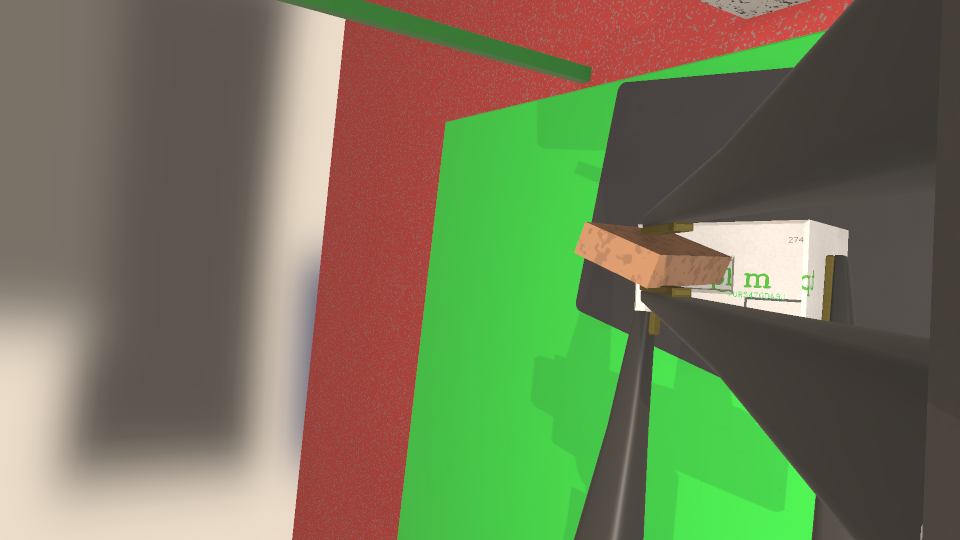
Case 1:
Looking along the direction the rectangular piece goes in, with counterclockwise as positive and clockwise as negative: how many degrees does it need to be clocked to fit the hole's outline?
22°

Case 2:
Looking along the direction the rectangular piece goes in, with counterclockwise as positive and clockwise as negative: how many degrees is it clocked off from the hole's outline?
-22°

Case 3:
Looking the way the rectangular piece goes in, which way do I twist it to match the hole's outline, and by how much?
Counterclockwise, 22°

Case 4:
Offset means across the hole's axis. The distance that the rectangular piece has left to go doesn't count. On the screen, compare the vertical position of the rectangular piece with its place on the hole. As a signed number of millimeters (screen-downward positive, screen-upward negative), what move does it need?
+5 mm

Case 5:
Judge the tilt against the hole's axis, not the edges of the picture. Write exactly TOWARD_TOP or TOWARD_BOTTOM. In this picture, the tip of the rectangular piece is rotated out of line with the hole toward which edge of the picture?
TOWARD_TOP

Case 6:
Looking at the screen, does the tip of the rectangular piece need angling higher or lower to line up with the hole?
Lower

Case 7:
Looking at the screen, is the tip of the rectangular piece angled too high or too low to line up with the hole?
Too high

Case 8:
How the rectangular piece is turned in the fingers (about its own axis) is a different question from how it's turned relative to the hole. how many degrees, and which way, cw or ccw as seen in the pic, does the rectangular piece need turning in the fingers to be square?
22° ccw

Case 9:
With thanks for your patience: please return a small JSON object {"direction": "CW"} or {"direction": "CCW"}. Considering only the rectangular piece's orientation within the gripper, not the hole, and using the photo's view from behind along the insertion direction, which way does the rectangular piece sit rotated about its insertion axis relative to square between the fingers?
{"direction": "CW"}

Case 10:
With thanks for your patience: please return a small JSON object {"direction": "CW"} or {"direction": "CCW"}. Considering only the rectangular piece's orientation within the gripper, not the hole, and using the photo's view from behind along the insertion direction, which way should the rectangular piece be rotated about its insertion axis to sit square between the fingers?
{"direction": "CCW"}

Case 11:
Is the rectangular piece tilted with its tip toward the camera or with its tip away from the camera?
It's tilted 3° with its tip away from the camera.
